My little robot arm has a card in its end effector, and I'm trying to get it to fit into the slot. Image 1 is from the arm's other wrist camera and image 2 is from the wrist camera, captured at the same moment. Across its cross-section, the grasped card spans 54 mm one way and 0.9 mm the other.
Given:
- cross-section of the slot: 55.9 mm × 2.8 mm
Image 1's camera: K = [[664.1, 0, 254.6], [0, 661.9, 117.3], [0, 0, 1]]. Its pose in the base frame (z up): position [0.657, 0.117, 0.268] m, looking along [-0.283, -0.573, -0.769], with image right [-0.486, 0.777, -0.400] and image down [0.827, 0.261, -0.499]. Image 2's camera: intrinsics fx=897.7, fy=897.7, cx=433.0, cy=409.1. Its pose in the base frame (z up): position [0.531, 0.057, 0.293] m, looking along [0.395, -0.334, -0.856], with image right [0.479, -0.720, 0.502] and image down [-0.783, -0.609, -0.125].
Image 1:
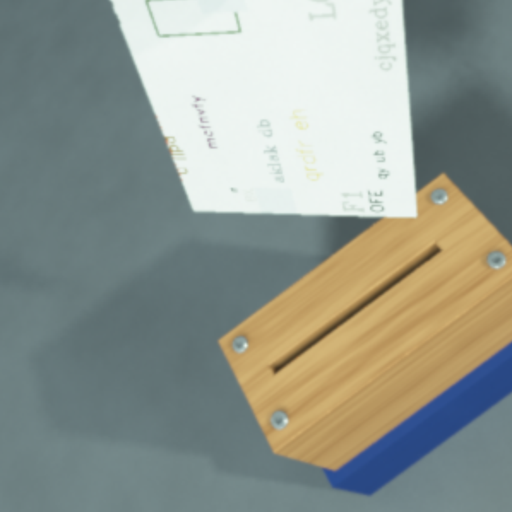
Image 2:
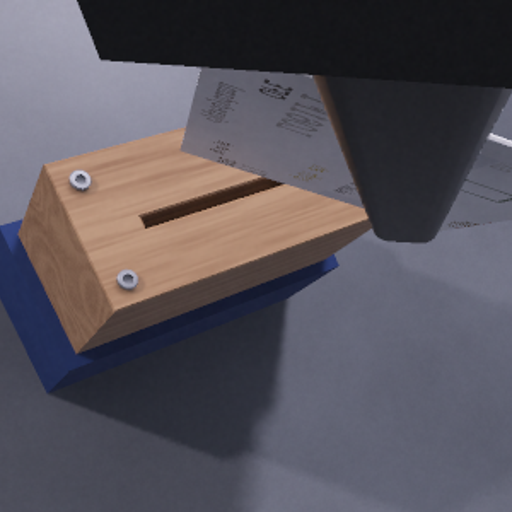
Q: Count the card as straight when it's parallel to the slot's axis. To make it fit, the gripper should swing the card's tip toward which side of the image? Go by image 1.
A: Right

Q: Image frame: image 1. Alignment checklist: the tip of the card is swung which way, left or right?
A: left

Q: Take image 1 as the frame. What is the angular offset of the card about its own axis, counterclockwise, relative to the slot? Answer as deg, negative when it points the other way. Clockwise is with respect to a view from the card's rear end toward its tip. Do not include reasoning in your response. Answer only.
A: -37

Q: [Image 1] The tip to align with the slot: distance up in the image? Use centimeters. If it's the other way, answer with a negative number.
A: -1.30

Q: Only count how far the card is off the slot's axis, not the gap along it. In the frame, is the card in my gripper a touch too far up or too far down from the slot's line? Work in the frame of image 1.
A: up

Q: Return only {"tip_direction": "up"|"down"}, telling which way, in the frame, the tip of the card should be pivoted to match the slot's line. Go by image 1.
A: {"tip_direction": "up"}
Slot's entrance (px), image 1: x=354, y=307
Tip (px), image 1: x=300, y=212
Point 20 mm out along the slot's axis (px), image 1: x=331, y=285
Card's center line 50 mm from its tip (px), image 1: x=258, y=41
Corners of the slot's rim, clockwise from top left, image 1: x=268, y=364, x=434, y=241, x=441, y=249, x=273, y=373
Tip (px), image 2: x=315, y=191
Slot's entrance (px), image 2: x=252, y=188
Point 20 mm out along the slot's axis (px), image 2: x=282, y=157
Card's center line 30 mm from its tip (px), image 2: x=345, y=175
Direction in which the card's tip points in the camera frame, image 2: [-0.30, -0.14, 0.94]
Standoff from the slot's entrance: 3.59 cm
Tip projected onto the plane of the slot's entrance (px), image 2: x=256, y=241
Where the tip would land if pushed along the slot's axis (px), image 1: x=344, y=262

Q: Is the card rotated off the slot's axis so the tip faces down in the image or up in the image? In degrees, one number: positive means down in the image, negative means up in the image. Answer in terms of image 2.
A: -16

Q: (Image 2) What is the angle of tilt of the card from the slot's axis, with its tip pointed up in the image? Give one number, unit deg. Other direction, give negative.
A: 16
